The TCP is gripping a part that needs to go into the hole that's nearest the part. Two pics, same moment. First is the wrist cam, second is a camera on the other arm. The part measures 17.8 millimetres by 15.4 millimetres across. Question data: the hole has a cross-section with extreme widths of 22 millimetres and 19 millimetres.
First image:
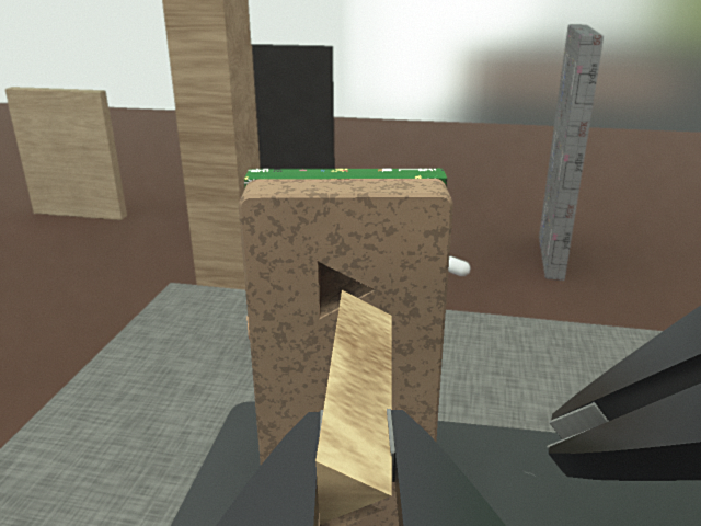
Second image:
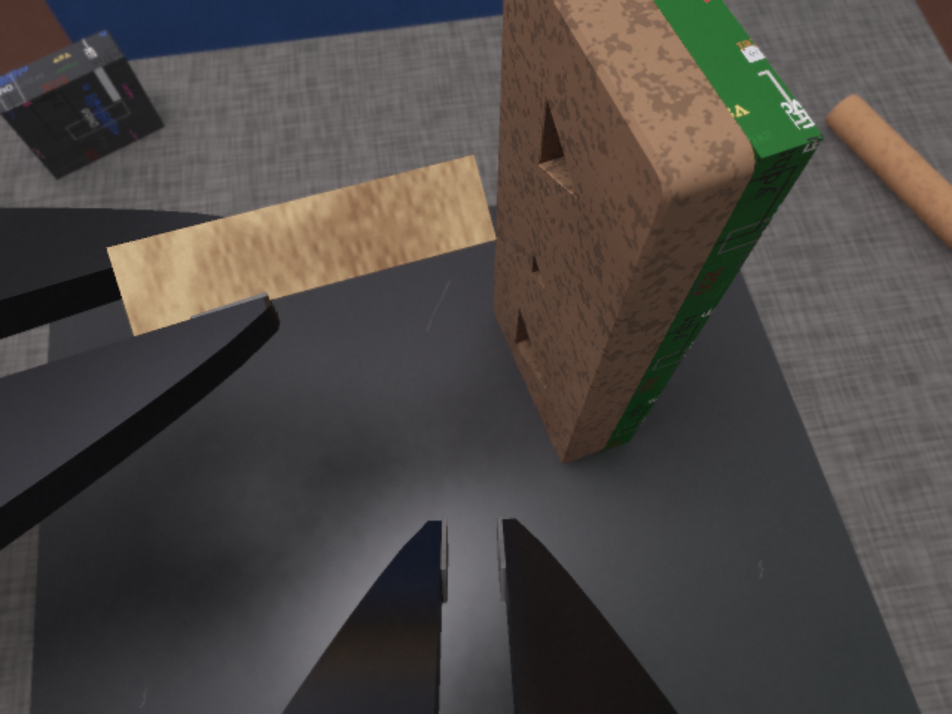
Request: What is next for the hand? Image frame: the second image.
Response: Tilt the part's back end 3 deg toward the bottom of the picture and 2 deg toward the viewer, pivoting on its tip. Shift the part 5 mm toward the top of the picture and 5 mm away from the viewer. Then slide it straight in.
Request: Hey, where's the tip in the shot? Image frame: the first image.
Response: (358, 315)
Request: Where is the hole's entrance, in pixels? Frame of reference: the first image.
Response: (337, 290)
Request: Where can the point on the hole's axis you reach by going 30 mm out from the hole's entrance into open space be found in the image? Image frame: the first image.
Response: (336, 336)
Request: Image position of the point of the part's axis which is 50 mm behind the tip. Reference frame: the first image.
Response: (349, 417)
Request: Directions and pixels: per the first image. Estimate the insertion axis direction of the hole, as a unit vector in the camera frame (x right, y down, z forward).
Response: [-0.01, -0.43, 0.90]
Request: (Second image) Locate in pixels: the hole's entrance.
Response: (553, 154)
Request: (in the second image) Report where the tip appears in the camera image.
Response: (481, 200)
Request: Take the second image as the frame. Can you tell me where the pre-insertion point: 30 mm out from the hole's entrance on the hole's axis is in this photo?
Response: (426, 194)
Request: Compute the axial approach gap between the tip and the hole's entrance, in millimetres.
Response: 20 mm
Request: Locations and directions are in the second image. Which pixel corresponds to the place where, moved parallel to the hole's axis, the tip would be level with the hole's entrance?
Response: (567, 173)
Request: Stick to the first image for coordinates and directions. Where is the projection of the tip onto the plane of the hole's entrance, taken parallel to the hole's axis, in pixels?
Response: (357, 286)
